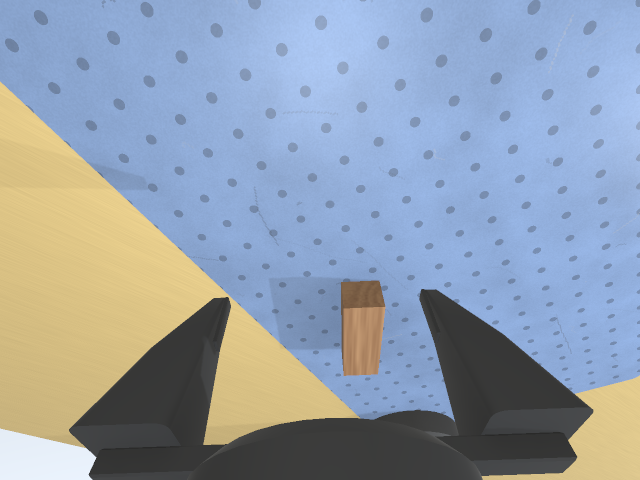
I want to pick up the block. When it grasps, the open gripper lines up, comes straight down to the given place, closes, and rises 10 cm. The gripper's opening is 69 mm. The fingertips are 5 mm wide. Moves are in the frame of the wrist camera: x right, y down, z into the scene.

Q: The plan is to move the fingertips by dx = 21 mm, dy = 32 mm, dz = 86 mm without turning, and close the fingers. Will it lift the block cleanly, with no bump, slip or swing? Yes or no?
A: Yes

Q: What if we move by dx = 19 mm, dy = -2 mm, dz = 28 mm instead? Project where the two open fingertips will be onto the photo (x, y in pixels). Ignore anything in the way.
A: (289, 284) and (444, 278)

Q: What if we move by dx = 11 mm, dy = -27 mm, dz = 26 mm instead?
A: (270, 228) and (427, 222)

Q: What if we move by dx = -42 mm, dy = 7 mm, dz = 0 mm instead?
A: (114, 320) and (303, 312)

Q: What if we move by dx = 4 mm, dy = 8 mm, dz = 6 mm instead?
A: (245, 319) and (426, 311)

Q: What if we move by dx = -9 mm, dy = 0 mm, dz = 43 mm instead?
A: (235, 284) and (375, 279)

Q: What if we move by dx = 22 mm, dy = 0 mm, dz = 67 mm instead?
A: (301, 279) and (423, 274)

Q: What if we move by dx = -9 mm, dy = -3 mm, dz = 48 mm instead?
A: (237, 278) and (373, 273)
